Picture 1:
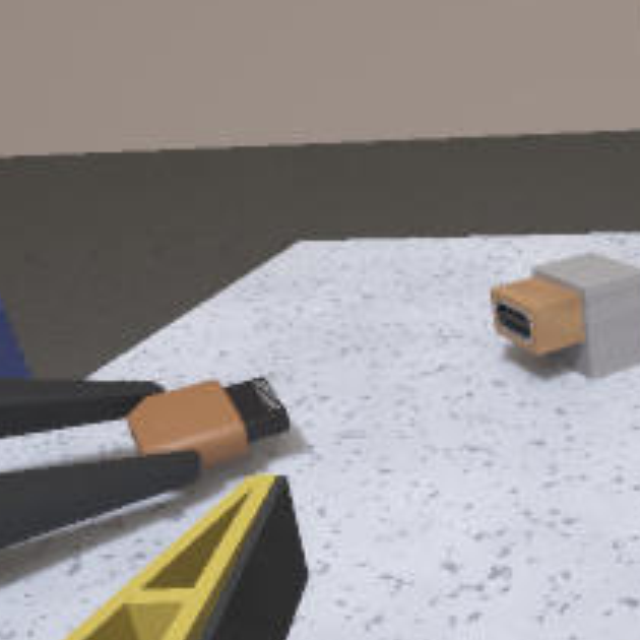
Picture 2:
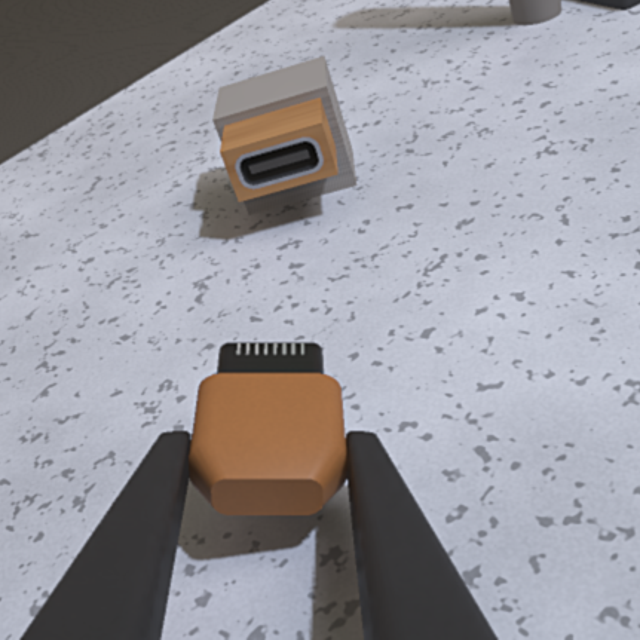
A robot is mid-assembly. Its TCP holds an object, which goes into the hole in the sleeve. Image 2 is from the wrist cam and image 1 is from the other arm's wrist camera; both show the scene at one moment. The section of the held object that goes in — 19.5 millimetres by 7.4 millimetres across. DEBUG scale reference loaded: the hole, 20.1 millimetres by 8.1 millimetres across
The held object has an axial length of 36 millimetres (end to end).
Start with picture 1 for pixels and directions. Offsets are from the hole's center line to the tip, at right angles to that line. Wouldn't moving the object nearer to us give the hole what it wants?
Yes
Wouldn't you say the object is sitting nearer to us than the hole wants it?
No
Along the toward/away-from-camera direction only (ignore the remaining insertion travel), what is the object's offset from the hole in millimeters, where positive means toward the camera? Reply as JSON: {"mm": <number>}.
{"mm": -3.3}
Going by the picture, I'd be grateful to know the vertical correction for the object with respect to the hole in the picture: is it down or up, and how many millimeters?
Up, 3.6 mm
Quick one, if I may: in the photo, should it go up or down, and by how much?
Up, 3.6 mm
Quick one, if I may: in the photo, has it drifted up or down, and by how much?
Down, 3.6 mm
